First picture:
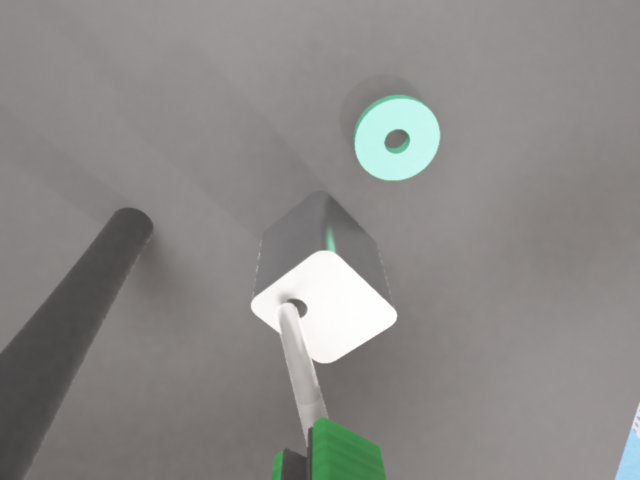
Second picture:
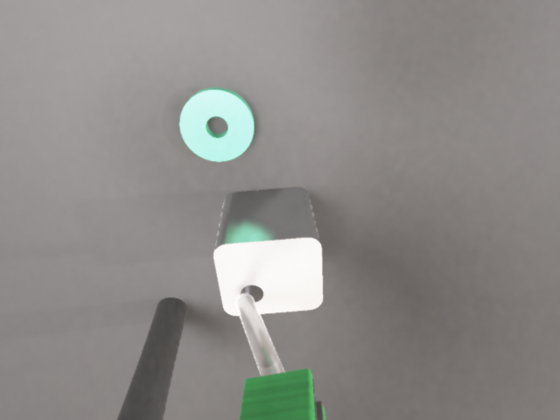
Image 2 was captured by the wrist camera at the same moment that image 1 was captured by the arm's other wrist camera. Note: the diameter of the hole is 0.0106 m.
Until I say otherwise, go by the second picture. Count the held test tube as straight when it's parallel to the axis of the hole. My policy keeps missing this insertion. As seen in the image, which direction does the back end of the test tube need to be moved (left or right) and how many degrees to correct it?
Left, 16 degrees
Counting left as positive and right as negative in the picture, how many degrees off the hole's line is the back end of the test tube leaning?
-16°
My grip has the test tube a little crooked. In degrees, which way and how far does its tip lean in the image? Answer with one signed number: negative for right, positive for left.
16°
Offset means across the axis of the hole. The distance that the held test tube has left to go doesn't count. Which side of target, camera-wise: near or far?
Far.
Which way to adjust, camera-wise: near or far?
Near.
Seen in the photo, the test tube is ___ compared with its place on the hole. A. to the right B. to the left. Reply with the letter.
B
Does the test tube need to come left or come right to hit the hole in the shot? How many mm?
Right, 3.5 mm
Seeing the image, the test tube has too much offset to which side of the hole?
The left
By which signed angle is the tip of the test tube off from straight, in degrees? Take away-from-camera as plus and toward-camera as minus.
+6°
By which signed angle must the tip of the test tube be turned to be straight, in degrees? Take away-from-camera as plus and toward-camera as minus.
-6°
